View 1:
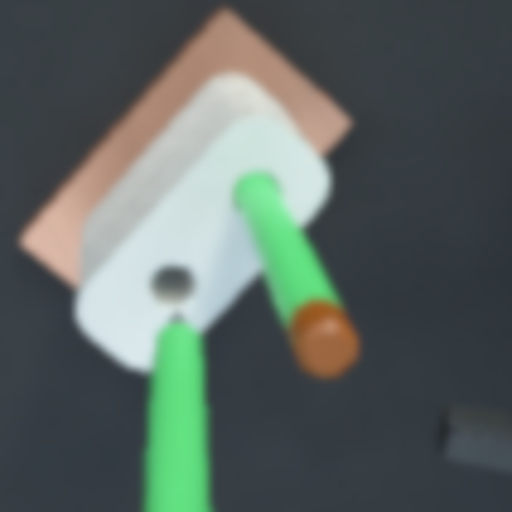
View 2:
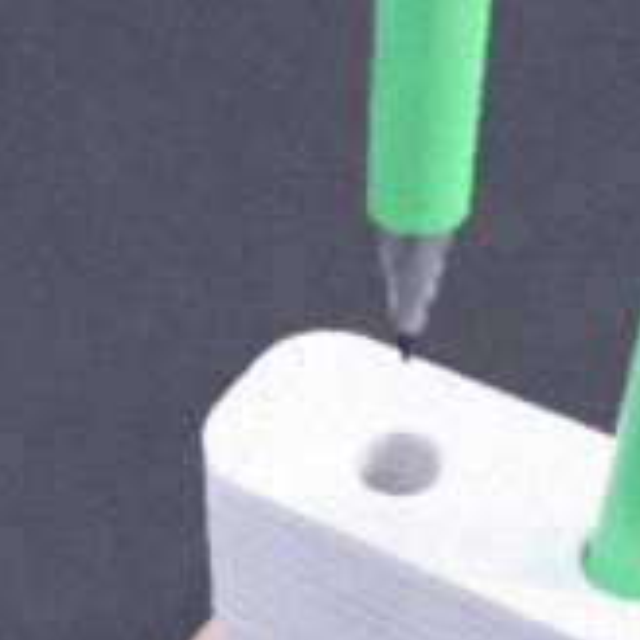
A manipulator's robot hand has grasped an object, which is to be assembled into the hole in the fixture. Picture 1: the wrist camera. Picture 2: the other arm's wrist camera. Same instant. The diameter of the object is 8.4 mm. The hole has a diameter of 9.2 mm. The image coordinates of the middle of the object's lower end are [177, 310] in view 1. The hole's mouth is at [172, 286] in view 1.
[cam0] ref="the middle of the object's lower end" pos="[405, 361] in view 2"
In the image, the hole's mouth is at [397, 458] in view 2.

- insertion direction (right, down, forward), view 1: [-0.07, -0.31, 0.95]
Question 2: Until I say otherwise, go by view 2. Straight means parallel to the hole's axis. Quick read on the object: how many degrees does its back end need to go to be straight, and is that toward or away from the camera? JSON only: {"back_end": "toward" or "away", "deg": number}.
{"back_end": "toward", "deg": 4}
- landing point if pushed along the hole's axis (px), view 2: [397, 459]
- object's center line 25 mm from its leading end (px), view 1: [177, 366]
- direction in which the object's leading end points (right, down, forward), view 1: [0.00, -0.30, 0.95]
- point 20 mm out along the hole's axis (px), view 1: [179, 326]
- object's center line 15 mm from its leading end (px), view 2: [416, 213]
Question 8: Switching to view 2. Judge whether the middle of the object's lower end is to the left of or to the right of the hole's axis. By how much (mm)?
0 mm
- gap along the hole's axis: 12 mm
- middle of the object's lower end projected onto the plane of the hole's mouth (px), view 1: [173, 286]
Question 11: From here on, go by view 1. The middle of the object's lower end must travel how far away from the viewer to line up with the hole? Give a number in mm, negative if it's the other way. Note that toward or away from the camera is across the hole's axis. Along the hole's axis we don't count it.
0
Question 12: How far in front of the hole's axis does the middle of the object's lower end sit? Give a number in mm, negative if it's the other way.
0
